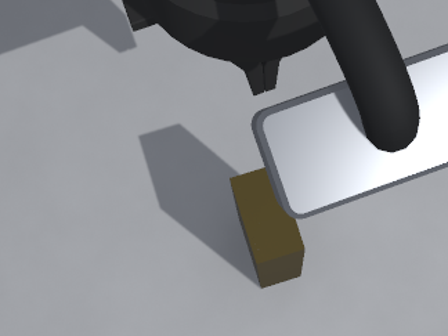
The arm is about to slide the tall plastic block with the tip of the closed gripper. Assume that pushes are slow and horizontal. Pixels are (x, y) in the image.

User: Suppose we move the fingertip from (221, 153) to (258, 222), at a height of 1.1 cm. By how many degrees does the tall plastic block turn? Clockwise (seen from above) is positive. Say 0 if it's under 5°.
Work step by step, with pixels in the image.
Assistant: In the image, it goes mostly down.
The center of mass is at (268, 231). Projected to the push's height, it's at (269, 243).
The push's line passes through the center of mass.
Pushing down, through the center of mass, slides it with almost no turn.
Answer: 0
